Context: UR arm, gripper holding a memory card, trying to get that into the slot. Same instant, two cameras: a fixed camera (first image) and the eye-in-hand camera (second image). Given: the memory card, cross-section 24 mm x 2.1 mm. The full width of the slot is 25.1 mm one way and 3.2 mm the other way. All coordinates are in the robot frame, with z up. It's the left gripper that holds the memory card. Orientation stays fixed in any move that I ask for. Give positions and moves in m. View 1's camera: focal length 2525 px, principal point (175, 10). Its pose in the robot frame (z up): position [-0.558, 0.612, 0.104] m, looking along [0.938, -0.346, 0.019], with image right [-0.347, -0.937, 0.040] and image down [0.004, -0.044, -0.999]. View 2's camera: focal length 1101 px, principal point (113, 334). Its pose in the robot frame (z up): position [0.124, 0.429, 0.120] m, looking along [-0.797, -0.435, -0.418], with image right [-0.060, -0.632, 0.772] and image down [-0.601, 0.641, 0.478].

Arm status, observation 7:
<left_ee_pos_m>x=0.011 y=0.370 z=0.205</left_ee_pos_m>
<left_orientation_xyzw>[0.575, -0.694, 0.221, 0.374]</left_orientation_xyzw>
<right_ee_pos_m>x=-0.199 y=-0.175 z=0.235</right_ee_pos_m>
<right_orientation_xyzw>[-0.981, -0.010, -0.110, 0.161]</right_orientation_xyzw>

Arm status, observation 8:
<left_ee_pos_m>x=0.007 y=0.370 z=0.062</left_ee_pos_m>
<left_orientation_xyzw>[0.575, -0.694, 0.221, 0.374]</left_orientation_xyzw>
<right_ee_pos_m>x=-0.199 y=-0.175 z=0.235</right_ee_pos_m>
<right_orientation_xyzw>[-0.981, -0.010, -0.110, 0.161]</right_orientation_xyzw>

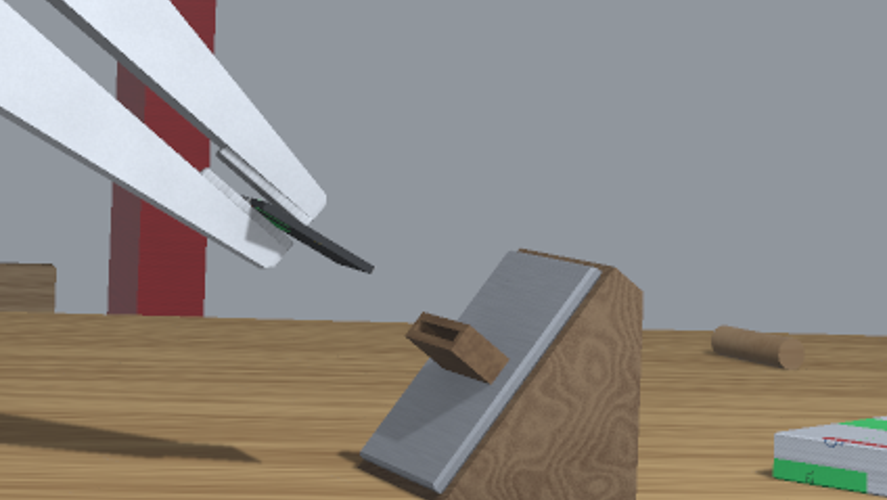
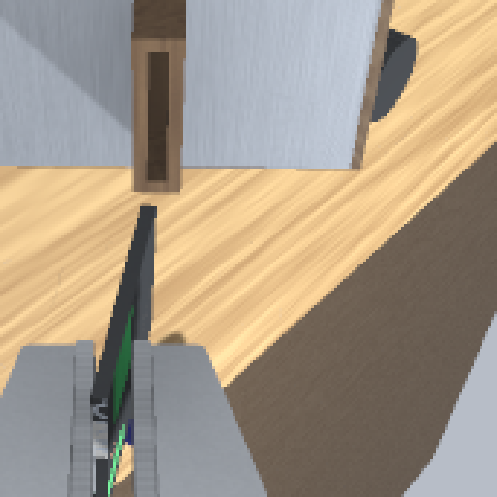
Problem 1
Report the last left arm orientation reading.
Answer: [0.575, -0.694, 0.221, 0.374]
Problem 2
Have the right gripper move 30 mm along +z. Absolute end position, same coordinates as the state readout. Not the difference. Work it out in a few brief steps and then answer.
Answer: Now at x=-0.199 y=-0.175 z=0.235
Move by x=0.000 y=0.000 z=0.030
x: -0.199 + 0.000 = -0.199
y: -0.175 + 0.000 = -0.175
z: 0.235 + 0.030 = 0.265
Final answer: x=-0.199 y=-0.175 z=0.265
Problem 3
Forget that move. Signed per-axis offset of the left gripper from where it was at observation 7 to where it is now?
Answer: x=-0.004 y=0.000 z=-0.143
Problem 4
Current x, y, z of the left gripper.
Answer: x=0.007 y=0.370 z=0.062
